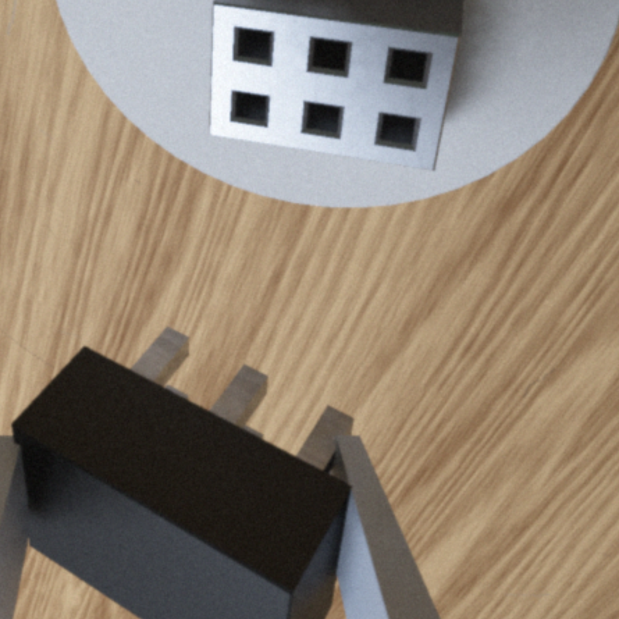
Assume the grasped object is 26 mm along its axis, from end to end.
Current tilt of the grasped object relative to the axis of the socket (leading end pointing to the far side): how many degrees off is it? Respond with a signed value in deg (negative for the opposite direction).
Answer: -2
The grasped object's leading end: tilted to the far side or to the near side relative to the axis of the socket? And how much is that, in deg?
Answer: near side, 2°
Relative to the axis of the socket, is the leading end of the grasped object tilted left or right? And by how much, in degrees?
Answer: right, 17°
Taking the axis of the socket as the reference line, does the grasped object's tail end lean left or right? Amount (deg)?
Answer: left, 17°
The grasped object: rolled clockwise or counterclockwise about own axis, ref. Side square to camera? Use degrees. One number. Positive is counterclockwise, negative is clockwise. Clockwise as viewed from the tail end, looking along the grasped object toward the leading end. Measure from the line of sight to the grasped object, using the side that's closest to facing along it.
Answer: 19
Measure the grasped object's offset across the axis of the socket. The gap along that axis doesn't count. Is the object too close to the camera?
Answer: No.
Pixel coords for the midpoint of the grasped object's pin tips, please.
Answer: [253, 408]
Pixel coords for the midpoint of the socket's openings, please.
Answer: [325, 89]
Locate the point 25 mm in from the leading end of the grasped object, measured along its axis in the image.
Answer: [149, 556]
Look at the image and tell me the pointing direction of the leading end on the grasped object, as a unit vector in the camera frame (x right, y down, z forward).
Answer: [0.54, -0.48, 0.69]
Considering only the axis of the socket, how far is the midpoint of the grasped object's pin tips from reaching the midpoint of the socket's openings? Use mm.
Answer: 46.4 mm
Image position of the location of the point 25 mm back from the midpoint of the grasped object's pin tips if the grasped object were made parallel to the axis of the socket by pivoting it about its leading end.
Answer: [209, 582]
